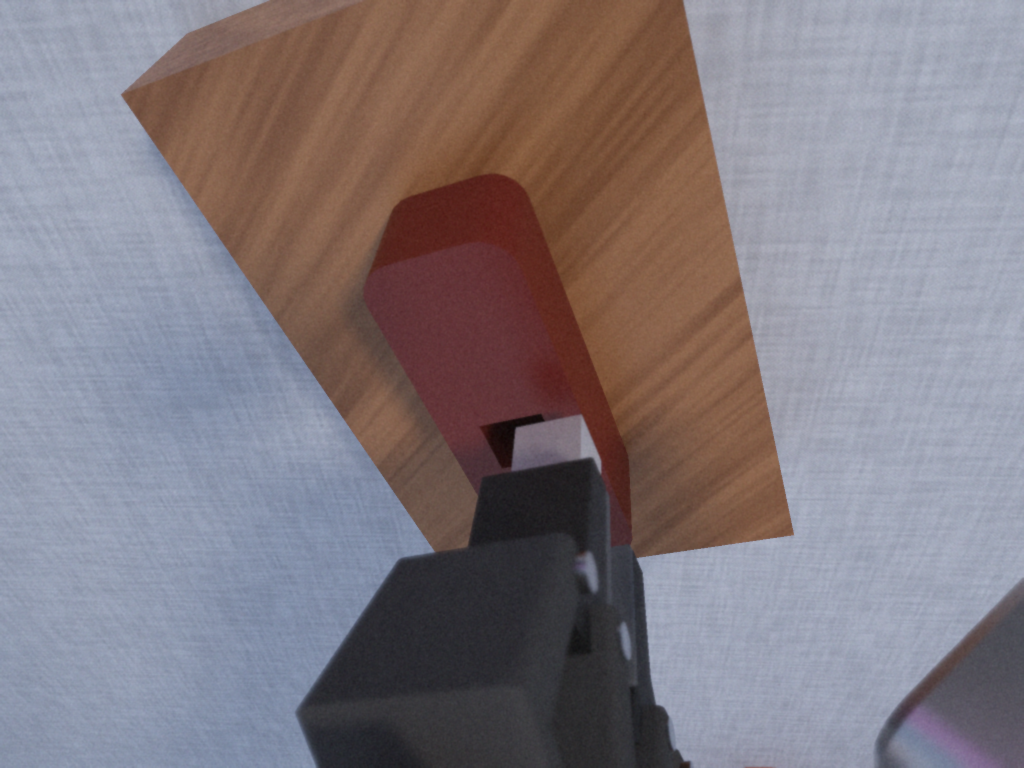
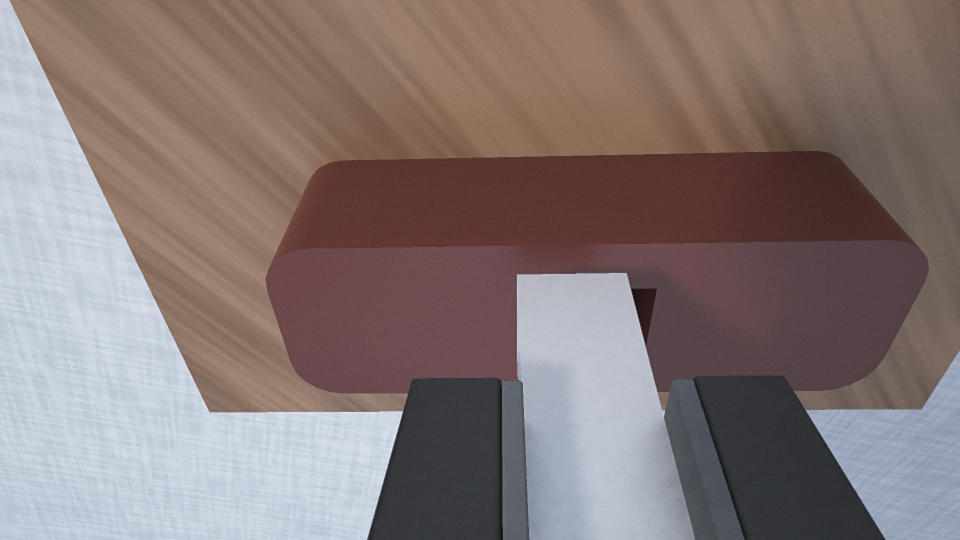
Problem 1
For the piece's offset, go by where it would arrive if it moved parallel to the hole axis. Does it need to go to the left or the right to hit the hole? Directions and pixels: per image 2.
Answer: right
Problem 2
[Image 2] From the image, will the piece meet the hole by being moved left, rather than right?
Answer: No
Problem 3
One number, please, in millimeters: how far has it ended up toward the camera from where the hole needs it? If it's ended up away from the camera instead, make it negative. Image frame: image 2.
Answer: +11.4 mm
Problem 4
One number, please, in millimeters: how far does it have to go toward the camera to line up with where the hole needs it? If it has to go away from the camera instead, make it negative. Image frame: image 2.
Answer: -11.4 mm
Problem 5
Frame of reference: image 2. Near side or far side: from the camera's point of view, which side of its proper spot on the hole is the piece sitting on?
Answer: Near side
